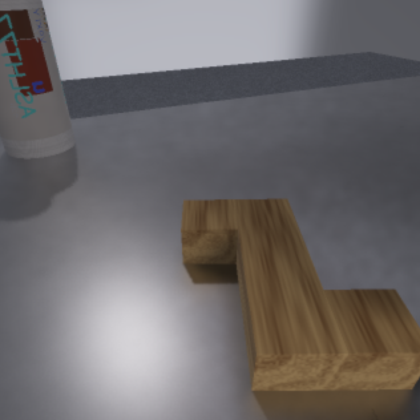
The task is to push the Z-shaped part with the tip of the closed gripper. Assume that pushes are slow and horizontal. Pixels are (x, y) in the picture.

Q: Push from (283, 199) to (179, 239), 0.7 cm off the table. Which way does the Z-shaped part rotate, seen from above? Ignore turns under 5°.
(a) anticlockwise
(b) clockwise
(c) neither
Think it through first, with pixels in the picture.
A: In the picture, it goes mostly left.
The center of mass is at (273, 274). Projected to the push's height, it's at (272, 280).
The push's line passes above the center of mass.
Pushing left, above the center of mass, turns it counterclockwise.
Answer: a
